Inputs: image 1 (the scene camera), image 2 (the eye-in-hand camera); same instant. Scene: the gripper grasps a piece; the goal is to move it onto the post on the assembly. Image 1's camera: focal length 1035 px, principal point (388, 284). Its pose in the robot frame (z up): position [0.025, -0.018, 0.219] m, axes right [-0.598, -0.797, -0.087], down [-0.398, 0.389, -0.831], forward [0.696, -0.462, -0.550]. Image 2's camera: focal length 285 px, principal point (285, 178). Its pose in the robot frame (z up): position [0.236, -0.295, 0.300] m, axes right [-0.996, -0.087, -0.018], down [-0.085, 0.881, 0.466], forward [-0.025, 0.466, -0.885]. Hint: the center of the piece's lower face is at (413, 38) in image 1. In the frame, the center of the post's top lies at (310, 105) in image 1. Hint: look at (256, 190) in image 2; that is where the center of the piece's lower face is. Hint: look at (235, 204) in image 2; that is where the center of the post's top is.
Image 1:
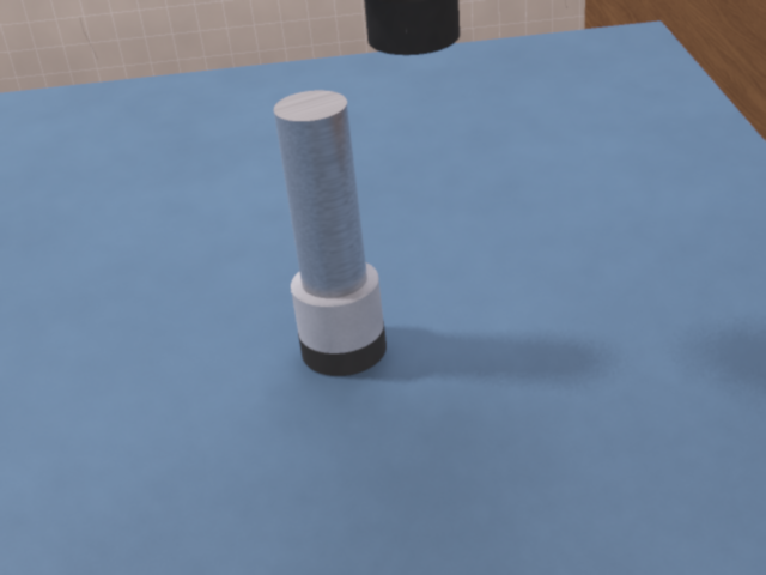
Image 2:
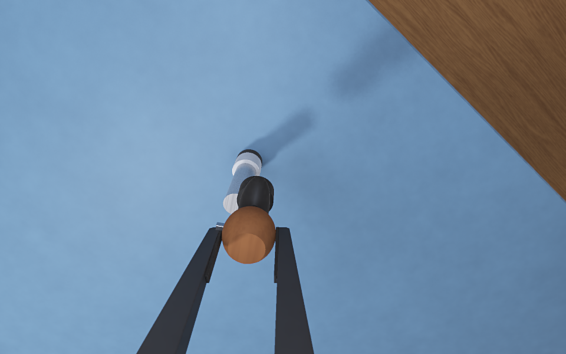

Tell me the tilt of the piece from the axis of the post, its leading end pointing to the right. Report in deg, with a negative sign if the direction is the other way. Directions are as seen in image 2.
-1

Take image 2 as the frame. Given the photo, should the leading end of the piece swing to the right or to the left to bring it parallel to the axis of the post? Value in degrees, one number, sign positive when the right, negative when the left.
1

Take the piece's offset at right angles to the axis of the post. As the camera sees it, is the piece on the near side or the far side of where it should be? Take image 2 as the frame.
the near side

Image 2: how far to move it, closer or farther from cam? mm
farther, 28.7 mm

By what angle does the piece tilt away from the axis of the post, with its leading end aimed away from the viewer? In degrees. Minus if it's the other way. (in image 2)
0
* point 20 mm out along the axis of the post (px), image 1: (301, 39)
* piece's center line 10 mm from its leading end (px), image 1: (411, 3)
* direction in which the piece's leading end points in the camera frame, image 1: [0.07, 0.82, 0.56]
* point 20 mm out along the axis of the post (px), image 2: (231, 218)
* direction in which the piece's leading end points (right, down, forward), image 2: [0.00, -0.47, 0.88]
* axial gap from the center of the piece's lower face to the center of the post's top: 17.6 mm
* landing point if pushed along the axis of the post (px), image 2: (259, 179)
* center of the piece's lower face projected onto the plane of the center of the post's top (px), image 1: (418, 96)

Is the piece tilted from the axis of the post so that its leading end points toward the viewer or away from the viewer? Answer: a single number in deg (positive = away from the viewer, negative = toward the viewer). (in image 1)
1

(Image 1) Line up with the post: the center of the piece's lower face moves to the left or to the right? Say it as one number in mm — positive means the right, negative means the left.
-31.6
